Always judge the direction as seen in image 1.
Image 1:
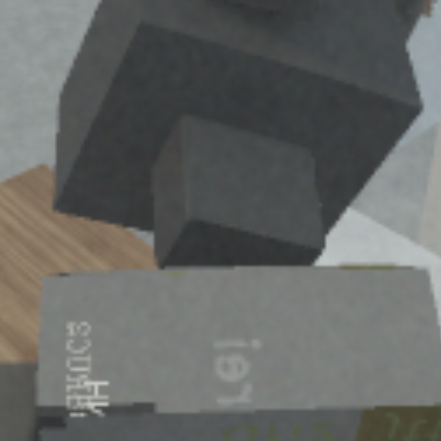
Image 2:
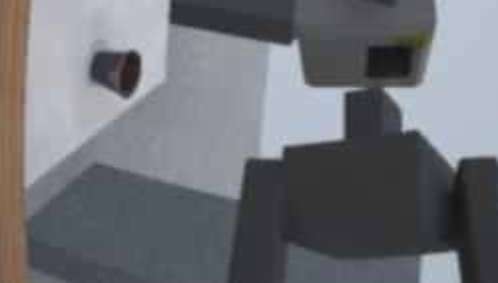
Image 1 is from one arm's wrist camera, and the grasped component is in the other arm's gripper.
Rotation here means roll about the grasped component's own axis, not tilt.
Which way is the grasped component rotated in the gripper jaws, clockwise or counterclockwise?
Clockwise
